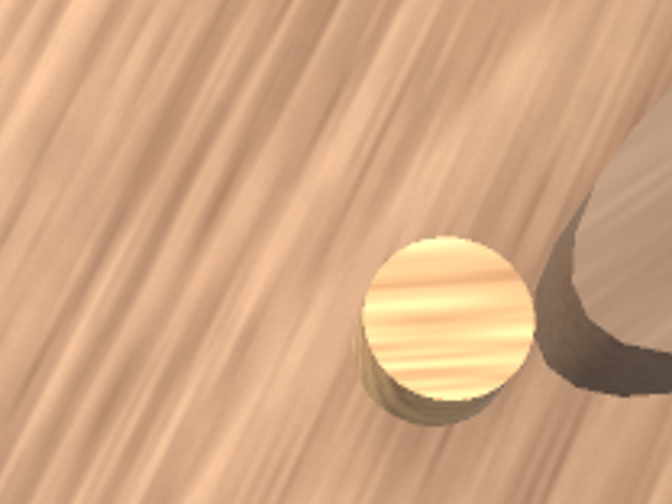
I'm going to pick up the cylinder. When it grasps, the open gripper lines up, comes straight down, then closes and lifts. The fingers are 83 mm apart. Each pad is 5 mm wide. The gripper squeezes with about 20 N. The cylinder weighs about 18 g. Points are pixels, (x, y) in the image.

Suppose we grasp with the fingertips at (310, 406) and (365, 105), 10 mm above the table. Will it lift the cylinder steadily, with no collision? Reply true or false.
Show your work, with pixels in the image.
Way in: clear.
Between the pads: nothing. They close 5 mm to the side of it.
Answer: false
